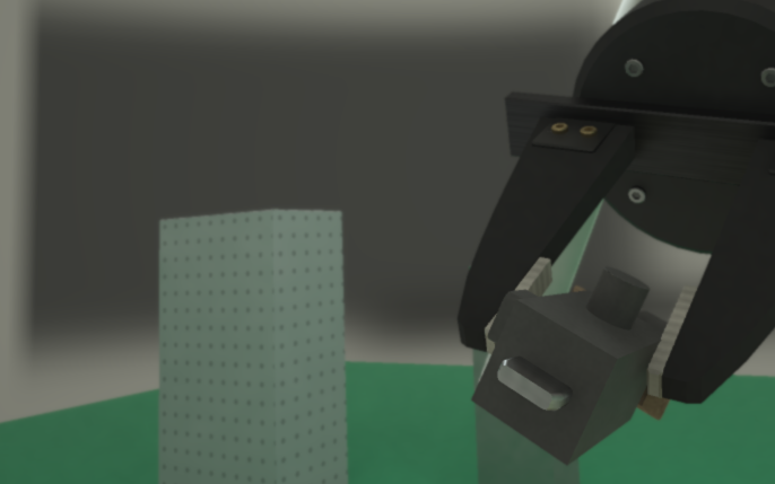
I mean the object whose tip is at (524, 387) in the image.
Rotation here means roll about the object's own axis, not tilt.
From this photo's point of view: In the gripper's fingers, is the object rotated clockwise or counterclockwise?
clockwise
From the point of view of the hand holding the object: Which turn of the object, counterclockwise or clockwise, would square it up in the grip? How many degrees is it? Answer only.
17° clockwise
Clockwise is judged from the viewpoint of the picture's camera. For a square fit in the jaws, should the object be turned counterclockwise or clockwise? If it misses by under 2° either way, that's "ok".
counterclockwise
